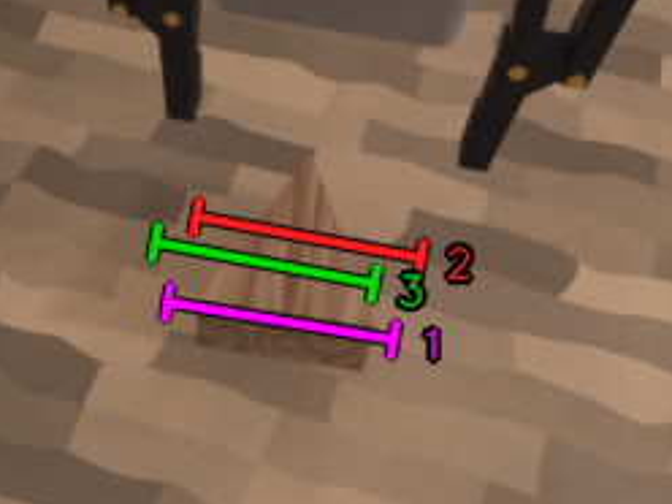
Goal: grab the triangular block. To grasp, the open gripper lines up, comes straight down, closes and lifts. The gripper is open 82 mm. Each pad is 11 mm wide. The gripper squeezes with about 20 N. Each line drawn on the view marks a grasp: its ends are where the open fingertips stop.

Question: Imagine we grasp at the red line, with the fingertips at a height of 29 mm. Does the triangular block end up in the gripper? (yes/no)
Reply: yes
